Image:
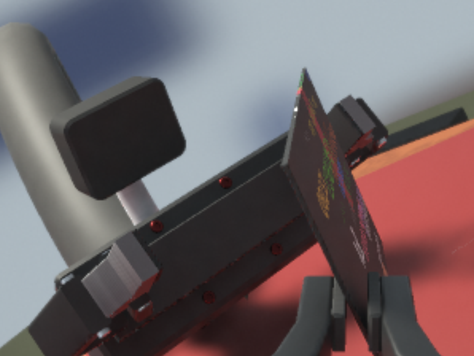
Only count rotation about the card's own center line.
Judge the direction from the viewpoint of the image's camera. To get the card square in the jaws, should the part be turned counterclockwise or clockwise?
Clockwise
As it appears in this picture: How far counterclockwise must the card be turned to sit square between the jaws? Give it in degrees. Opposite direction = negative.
-22
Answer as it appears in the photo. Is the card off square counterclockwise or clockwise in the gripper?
Counterclockwise
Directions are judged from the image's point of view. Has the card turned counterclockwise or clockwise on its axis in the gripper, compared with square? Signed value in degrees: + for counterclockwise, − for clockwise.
22
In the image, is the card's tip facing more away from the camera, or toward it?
Away
